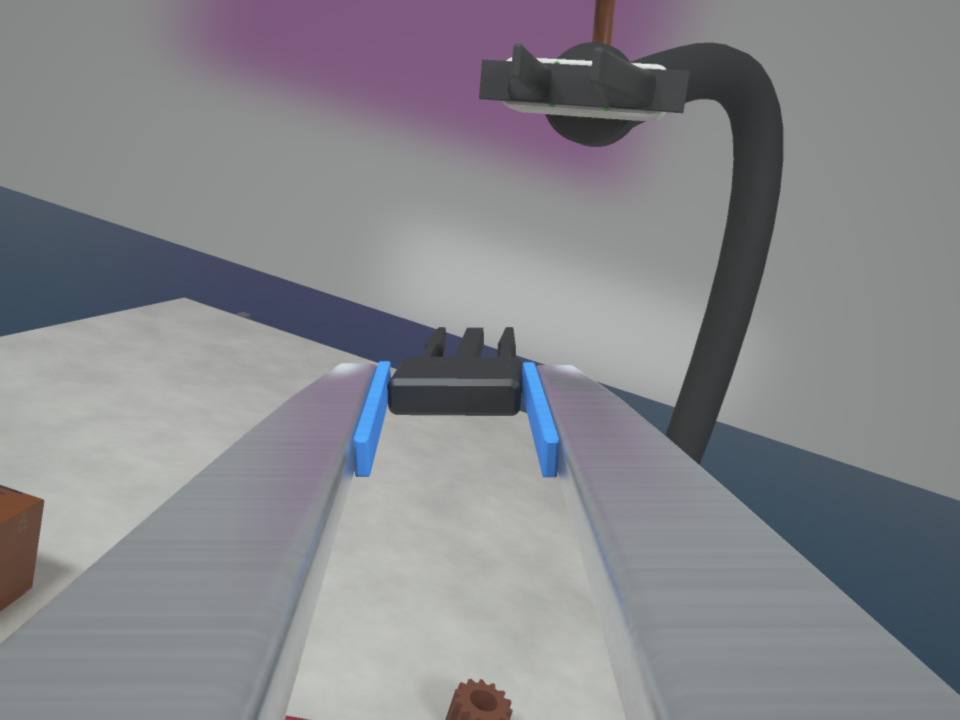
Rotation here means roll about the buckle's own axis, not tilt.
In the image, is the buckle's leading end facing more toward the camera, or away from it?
away

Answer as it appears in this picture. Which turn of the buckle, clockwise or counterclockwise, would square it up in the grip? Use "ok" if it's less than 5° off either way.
ok

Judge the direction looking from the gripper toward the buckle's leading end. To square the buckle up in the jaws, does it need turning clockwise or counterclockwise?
clockwise

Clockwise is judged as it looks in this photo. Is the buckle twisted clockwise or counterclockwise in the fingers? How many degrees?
counterclockwise, 2°
